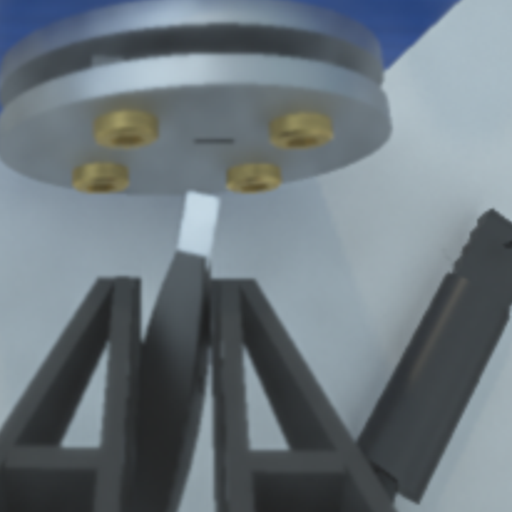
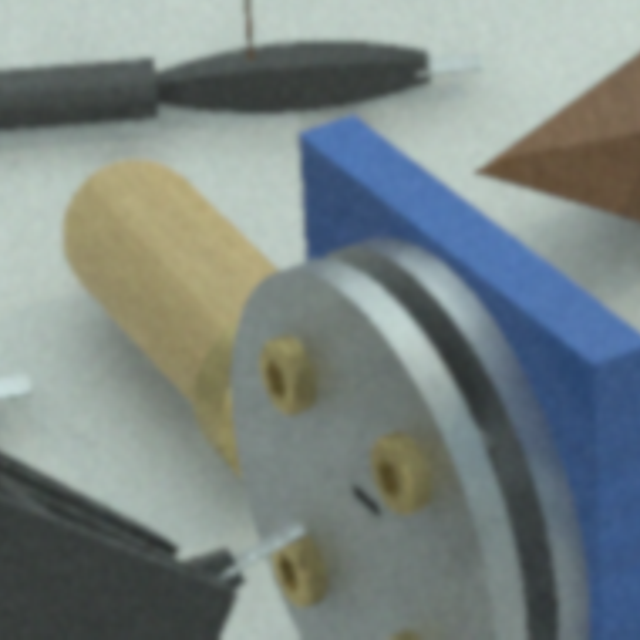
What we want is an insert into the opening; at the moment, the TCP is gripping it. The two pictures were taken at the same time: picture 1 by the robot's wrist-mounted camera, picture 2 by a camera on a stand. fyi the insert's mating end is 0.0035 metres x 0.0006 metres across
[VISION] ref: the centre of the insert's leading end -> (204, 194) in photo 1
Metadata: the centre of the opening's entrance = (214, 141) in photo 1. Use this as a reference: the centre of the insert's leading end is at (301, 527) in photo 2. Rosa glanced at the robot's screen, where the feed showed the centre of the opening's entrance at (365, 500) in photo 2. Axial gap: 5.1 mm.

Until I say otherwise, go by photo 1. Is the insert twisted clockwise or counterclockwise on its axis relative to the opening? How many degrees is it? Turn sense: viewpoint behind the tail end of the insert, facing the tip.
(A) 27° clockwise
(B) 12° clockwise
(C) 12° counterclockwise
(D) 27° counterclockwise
D
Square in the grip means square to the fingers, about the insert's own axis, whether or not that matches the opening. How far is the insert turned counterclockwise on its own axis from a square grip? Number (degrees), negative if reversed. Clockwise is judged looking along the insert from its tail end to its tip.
17
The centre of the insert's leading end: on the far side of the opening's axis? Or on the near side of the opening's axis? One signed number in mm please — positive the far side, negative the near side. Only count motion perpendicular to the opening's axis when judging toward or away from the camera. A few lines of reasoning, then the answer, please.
Photo 1: tip at (204, 194), opening at (214, 141)
Photo 2: tip at (301, 527), opening at (365, 500)
Let g be the gap along the axis, d the offset away from photo 1's camera, and s the offset to the right in photo 1
s ≈ -1.3 mm
In photo 1 it looks 5.1 mm out along the axis: 0.96 g + 0.27 d = 5.1
In photo 2 it looks 0.2 mm across the axis (down is positive): 0.92 d + 0.39 s = 0.2
Solving: g = 5.1 mm, d = 0.8 mm
So: 0.8
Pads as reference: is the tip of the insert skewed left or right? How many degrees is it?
Right, 10°
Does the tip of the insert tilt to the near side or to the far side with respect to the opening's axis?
Near side
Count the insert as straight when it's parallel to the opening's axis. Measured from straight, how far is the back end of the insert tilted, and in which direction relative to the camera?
16°, away from the camera
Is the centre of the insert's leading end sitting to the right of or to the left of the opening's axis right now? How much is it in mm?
Left, 1.3 mm
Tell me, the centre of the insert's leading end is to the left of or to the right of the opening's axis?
Left
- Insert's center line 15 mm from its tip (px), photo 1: (175, 352)
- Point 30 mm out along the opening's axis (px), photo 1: (237, 477)
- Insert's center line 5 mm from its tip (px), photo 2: (243, 560)
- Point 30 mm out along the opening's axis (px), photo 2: (13, 634)
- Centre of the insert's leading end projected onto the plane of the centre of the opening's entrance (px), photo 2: (359, 505)
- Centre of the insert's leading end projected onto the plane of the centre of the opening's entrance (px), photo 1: (200, 144)
